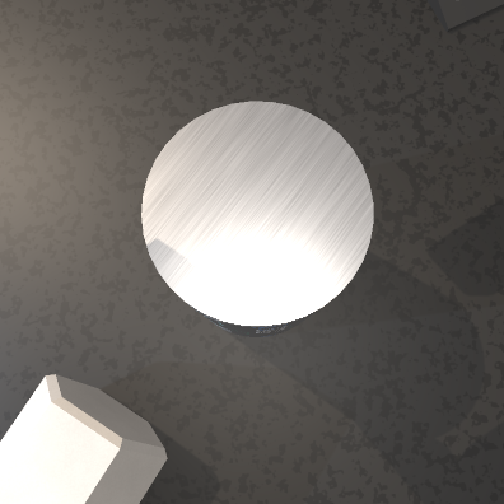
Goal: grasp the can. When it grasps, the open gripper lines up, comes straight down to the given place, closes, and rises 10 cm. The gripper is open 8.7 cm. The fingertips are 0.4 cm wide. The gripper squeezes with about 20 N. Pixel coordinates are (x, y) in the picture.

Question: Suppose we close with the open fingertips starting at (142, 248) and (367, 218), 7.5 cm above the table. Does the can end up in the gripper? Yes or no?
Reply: Yes
